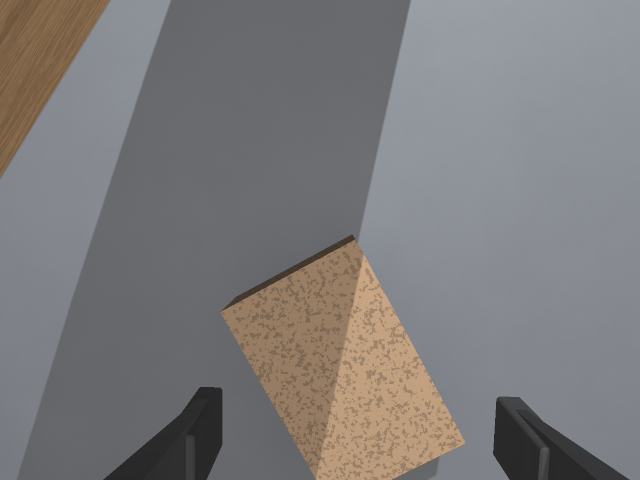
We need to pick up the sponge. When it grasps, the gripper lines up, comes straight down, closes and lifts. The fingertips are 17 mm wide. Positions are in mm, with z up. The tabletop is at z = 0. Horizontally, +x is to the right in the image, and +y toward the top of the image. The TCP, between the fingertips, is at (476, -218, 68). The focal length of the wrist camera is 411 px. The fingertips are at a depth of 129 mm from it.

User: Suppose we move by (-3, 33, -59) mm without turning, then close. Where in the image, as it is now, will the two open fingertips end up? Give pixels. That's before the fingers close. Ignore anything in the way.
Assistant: (248, 280) and (436, 285)

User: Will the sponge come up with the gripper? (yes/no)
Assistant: no

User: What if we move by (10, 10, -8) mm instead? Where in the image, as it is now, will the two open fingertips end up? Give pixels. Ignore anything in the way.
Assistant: (257, 375) and (514, 384)
